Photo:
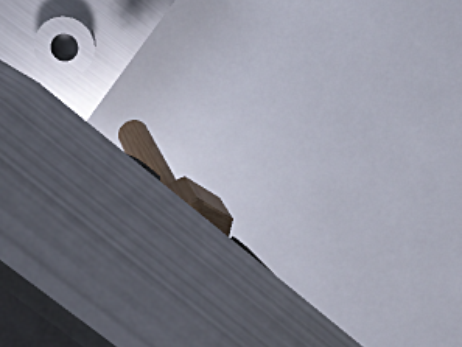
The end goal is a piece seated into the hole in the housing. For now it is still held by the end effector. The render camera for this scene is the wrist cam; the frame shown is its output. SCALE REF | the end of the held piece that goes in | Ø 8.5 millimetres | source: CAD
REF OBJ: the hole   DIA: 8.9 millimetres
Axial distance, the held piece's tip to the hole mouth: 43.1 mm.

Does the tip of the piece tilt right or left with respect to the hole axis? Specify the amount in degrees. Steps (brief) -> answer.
Tip at (132, 133)
20 mm back along its center line: (150, 166)
If it were straight, that would be at (135, 154)
The difference has a component of 14.7 px right
At about 3.94 px/mm, that's 14.7 / 3.94 = 3.7 mm
Its back end leans asin(3.7 / 20) = 11° that way, so its tip points left
So: left, 11°
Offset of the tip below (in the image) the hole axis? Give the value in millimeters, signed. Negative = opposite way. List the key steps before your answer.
Tip at (132, 133), hole at (64, 47)
Gap along the axis ≈ 43.1 mm
Pushed straight in, it lands at (128, 98)
Its miss has a component of 51.8 px down in the image
Scale that way ≈ 3.06 px/mm
Offset = 51.8 / 3.06 = 16.9 mm
So: +16.9
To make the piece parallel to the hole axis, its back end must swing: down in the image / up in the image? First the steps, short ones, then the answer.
Tip at (132, 133)
20 mm back along its center line: (150, 166)
If it were straight, that would be at (135, 154)
The difference has a component of 13.2 px down in the image
At about 3.76 px/mm, that's 13.2 / 3.76 = 3.5 mm
Its back end leans asin(3.5 / 20) = 10° that way, so its tip points up in the image
So: up
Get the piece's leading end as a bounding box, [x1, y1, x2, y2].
[119, 120, 145, 145]
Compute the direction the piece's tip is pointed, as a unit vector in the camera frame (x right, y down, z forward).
[-0.28, -0.53, 0.80]
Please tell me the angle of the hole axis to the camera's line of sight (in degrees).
10°
